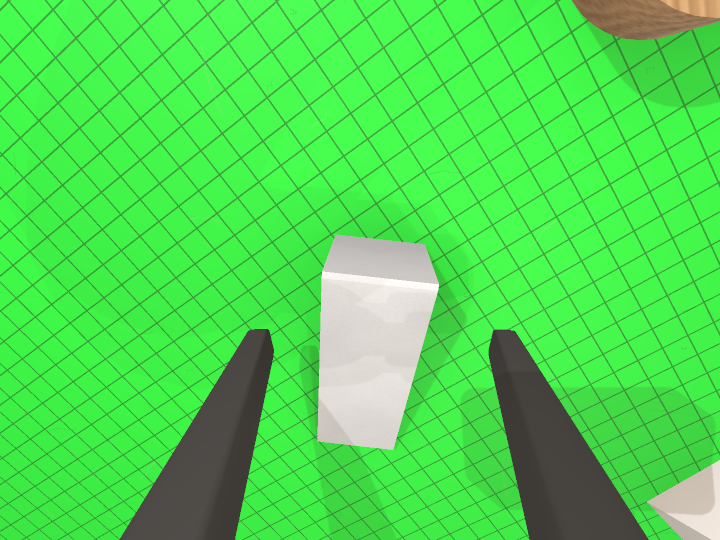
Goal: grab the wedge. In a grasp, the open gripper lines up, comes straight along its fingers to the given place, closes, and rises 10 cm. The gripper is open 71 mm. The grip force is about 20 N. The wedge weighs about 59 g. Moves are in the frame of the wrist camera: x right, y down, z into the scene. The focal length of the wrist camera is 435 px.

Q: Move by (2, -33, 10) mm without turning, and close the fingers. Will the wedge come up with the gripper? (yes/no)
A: yes

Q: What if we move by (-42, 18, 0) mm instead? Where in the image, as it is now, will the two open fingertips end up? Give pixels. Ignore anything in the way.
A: (144, 394) and (360, 396)
